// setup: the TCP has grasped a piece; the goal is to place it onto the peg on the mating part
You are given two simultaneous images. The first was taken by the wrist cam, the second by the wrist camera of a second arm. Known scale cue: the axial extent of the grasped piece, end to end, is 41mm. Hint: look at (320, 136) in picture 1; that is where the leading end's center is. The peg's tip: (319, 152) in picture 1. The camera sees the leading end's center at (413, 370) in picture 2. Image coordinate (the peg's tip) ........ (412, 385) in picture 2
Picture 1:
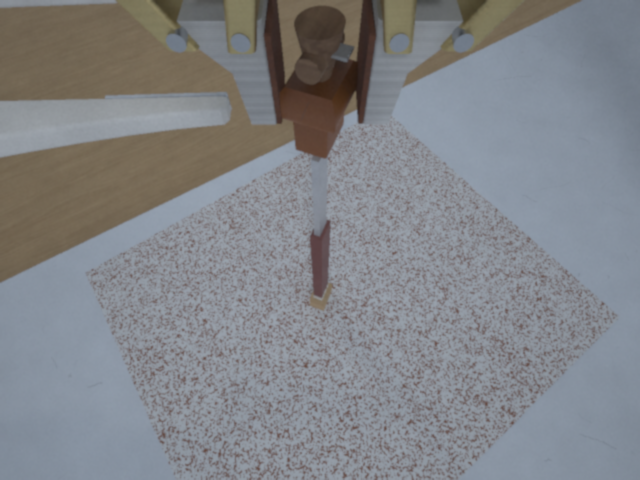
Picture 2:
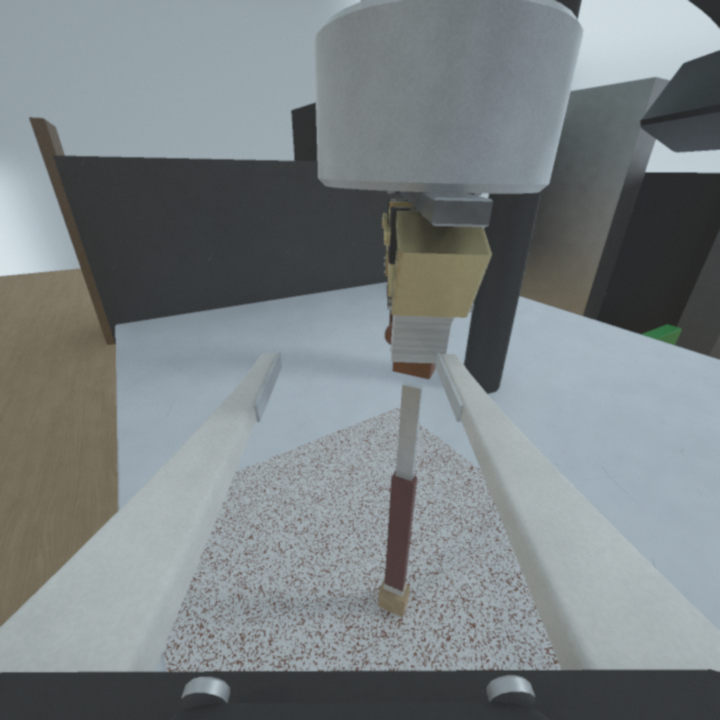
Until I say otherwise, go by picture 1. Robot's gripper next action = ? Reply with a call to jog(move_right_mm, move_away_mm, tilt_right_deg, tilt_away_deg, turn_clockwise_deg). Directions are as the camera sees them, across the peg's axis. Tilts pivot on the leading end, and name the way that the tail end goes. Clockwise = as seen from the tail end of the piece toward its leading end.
jog(-0.2, 0.1, 0, 1, 0)
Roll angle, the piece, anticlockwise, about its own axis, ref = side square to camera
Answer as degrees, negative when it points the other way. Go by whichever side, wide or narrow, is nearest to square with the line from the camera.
-22
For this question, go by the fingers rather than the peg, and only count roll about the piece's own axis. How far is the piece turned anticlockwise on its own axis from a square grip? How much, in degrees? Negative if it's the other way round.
-22
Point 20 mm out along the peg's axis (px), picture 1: (319, 111)
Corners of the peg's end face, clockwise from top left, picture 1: (320, 141), (328, 144), (318, 162), (310, 159)
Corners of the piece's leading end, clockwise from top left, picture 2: (399, 361), (435, 369), (429, 380), (391, 371)
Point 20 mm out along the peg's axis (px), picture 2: (415, 348)
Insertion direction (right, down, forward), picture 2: [-0.01, 0.88, 0.47]
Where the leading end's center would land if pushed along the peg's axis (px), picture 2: (412, 385)
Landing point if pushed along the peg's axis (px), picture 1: (320, 152)
